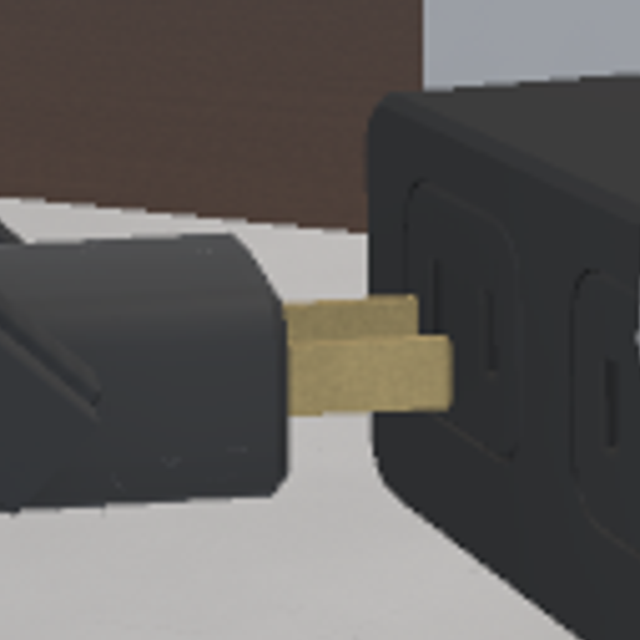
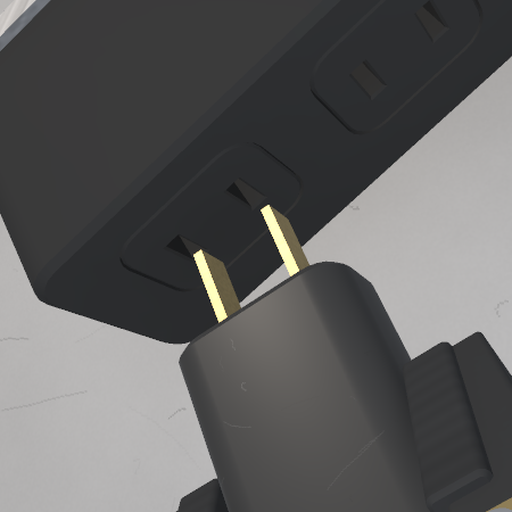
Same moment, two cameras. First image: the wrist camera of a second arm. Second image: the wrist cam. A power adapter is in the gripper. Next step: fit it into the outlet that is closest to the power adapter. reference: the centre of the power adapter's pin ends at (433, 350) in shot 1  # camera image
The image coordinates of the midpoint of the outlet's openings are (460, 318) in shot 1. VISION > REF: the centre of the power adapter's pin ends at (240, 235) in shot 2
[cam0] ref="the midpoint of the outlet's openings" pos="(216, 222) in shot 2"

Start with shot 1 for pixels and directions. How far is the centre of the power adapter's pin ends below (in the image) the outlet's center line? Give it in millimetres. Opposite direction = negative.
3

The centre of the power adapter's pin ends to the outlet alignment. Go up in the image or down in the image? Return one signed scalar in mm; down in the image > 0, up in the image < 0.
-3

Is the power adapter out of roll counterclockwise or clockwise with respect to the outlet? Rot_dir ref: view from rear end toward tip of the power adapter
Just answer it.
clockwise

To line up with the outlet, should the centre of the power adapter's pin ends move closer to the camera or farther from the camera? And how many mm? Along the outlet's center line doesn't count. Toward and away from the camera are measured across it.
farther, 1 mm

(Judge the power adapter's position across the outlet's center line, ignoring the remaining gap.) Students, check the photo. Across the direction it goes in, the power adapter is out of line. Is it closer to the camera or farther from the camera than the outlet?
Closer

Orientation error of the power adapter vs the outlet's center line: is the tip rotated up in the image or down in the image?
down

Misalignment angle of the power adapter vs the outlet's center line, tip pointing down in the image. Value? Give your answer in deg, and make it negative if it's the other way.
2

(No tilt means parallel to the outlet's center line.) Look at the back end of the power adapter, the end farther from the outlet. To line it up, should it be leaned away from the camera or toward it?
Toward it

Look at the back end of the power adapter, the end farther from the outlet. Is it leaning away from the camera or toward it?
Away
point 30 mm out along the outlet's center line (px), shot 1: (146, 349)
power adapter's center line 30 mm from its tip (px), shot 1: (106, 368)
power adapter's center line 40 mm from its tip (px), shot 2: (343, 477)
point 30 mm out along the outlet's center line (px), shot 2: (314, 372)
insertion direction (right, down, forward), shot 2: [-0.52, -0.66, 0.54]
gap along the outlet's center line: 3 mm
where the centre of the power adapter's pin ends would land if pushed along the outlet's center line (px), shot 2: (231, 221)
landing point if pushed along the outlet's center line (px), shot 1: (466, 347)

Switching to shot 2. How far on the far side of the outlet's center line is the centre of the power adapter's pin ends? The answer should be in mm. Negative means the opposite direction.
2

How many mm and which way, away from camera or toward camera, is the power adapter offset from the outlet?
2 mm away from the camera.
